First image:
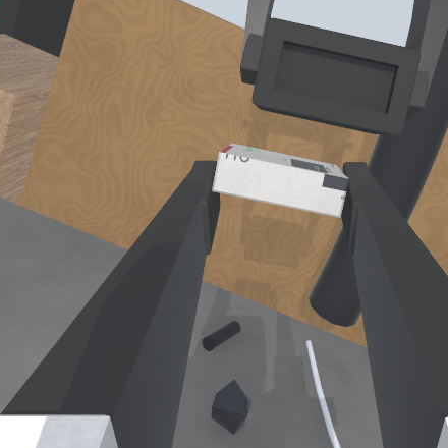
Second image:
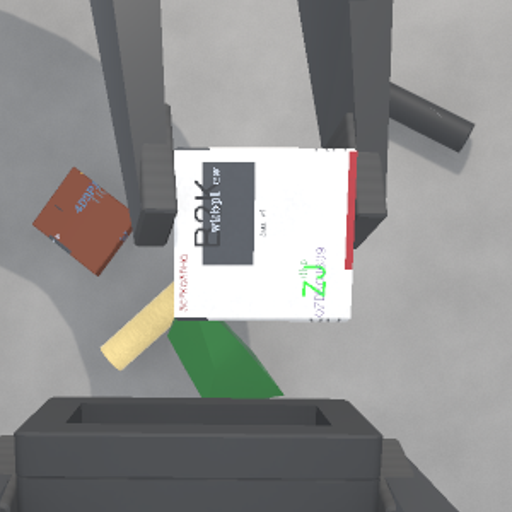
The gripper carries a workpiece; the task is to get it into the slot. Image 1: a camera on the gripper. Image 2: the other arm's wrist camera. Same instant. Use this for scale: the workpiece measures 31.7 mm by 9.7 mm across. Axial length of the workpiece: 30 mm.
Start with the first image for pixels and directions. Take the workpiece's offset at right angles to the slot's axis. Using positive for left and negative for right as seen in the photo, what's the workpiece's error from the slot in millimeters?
+17.7 mm
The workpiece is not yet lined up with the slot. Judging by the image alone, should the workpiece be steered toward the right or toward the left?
Toward the right
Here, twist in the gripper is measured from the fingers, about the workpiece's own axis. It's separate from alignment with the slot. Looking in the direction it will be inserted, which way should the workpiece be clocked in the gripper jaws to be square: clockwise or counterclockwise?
Counterclockwise
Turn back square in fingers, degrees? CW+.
-11°
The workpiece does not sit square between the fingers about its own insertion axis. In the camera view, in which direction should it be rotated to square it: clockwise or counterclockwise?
Counterclockwise
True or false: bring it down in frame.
False
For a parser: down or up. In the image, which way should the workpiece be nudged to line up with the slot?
up
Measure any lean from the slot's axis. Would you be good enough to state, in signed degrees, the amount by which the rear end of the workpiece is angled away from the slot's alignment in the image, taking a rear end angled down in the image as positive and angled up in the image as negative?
+2°
